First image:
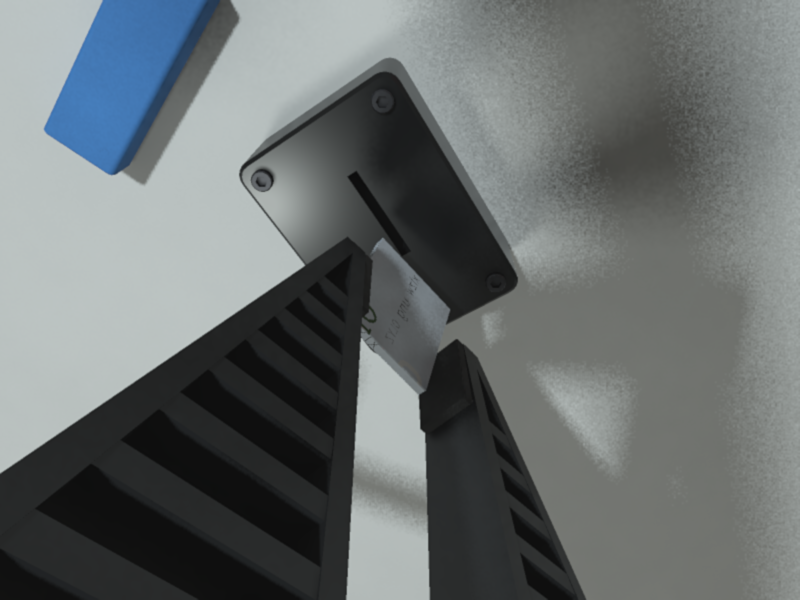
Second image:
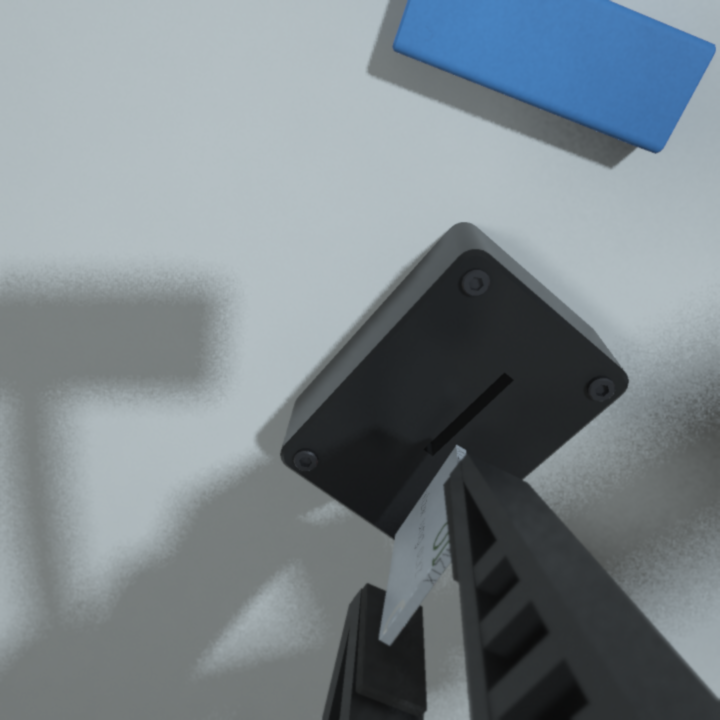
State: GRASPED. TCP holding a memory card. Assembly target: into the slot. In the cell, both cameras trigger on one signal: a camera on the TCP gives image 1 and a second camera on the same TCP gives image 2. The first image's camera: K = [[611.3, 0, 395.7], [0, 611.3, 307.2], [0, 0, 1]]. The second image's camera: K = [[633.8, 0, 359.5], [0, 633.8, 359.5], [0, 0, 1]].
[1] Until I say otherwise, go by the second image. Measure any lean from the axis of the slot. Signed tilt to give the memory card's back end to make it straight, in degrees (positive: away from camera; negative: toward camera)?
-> +10.2°
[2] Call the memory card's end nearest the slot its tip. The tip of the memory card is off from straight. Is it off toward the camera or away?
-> away
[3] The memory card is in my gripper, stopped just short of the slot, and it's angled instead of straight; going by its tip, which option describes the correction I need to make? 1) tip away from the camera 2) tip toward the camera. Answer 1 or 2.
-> 2
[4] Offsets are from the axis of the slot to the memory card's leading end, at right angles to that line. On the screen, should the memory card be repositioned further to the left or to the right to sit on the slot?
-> It should be repositioned further to the right.
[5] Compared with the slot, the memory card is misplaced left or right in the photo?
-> Left
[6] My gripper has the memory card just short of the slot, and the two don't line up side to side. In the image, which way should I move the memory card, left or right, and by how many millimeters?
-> Right, 9.8 mm
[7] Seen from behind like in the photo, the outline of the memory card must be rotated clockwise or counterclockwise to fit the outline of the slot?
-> clockwise
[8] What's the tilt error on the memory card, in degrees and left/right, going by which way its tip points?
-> 3.4° right
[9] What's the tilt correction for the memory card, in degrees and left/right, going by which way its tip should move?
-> 3.4° left
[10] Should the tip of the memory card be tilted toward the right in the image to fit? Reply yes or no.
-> no
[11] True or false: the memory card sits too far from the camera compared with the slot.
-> True
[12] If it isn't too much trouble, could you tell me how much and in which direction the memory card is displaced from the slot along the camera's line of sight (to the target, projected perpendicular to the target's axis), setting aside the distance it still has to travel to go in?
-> 10.3 mm away from the camera
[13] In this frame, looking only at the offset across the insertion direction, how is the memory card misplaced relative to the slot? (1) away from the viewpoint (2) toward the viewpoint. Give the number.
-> 1
